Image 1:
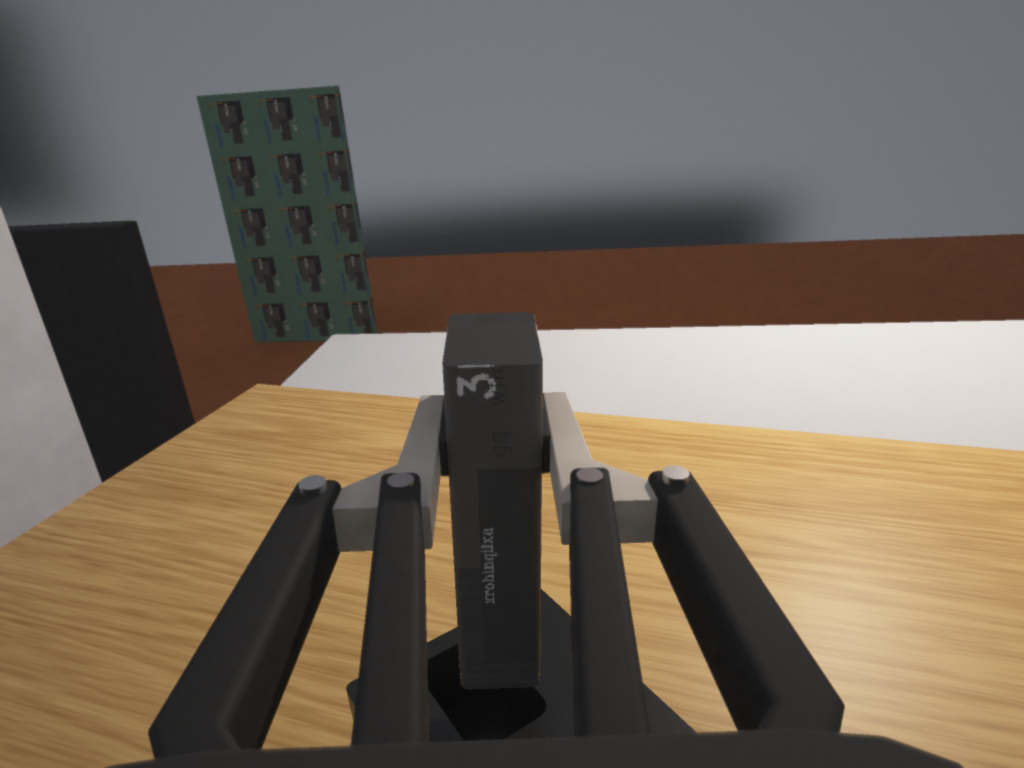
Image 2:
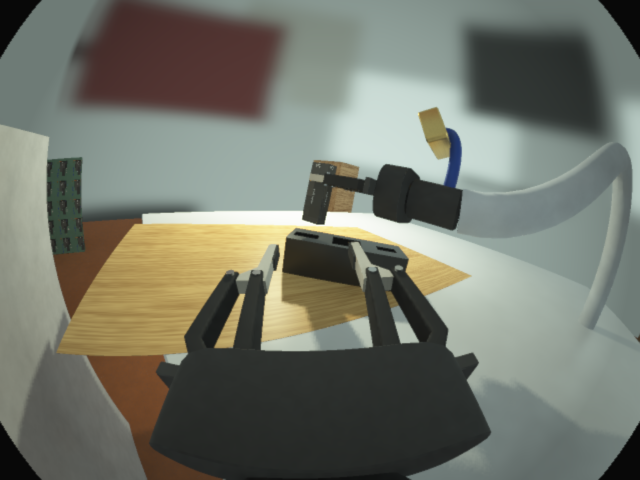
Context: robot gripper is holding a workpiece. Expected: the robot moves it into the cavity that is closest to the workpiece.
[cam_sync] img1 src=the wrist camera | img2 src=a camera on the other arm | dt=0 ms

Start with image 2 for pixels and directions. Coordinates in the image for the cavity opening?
[306, 235]
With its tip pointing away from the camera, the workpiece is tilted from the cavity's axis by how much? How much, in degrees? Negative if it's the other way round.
-2
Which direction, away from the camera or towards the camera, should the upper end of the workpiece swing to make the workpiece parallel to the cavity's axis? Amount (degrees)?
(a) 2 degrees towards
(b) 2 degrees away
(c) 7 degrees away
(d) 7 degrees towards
a
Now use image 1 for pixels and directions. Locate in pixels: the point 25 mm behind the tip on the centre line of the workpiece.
[497, 562]
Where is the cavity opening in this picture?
[480, 687]
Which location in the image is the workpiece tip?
[499, 639]
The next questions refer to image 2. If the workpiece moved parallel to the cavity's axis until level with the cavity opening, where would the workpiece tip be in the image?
[311, 235]
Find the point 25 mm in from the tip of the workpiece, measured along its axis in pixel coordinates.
[316, 205]
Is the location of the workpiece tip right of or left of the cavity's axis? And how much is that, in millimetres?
6.1 mm right
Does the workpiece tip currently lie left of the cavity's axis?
No
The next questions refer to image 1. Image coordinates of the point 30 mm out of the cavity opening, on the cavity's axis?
[470, 601]
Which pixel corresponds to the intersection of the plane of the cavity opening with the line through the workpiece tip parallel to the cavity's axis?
[504, 692]
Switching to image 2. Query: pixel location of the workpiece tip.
[312, 222]
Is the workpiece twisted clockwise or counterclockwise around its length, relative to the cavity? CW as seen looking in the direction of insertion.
Clockwise
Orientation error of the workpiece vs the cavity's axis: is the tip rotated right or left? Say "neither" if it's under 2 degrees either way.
Left
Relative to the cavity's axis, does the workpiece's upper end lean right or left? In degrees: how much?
3 degrees right
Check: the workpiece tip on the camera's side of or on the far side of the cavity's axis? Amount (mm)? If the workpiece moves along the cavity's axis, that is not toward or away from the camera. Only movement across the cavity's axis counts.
3.7 mm to the far side
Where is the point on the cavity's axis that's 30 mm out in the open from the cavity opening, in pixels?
[309, 214]
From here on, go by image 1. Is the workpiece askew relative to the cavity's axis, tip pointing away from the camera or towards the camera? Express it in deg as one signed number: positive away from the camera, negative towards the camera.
1
